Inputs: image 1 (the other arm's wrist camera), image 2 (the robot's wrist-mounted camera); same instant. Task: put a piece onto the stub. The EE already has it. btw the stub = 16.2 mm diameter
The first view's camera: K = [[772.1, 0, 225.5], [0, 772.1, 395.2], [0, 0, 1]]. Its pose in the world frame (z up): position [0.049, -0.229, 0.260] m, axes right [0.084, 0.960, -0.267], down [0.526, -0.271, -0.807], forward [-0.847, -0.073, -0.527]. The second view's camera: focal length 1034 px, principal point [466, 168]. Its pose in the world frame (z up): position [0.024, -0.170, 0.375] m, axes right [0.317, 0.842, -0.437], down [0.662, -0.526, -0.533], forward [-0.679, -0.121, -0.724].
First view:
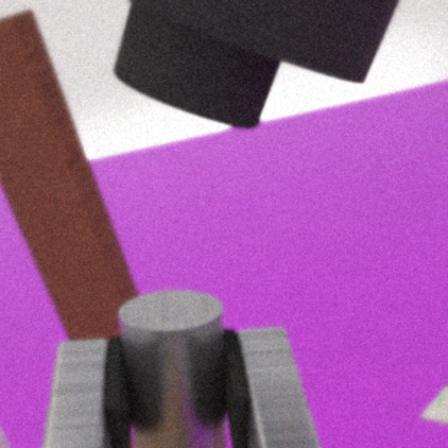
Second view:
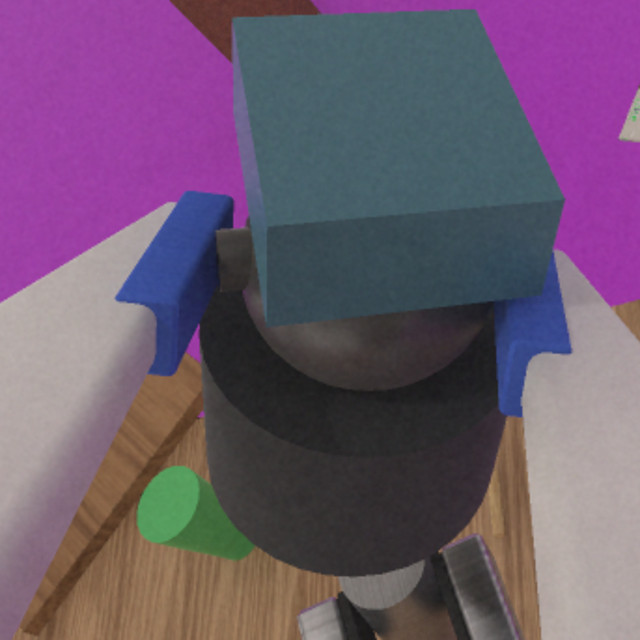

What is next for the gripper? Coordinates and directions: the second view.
Swing the piece's rear end 21° left and 5° toward the bottom of the picture, pivoting on its leading end. Shift the piece 4.1 mm left. Then guide it straight on.
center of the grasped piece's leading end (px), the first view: [186, 99]
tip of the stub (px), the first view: [171, 309]
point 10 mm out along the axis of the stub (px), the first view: [166, 247]
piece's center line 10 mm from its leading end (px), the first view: [210, 22]
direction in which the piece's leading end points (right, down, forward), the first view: [-0.34, 0.82, 0.46]
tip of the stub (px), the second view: [381, 563]
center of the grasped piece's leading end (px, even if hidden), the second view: [349, 478]
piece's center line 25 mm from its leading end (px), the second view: [359, 380]
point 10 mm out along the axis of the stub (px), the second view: [364, 539]
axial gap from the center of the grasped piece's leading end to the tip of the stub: 30.9 mm
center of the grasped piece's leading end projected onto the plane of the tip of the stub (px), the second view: [403, 559]
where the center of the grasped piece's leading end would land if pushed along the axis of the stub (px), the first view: [197, 310]
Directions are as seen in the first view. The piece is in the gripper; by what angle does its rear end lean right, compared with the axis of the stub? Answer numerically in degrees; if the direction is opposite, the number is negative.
21
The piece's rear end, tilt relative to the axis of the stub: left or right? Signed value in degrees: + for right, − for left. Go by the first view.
21
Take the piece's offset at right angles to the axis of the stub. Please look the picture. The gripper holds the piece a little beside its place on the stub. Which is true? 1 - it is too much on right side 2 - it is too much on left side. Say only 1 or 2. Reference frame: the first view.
1
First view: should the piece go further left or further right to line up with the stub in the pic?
further left
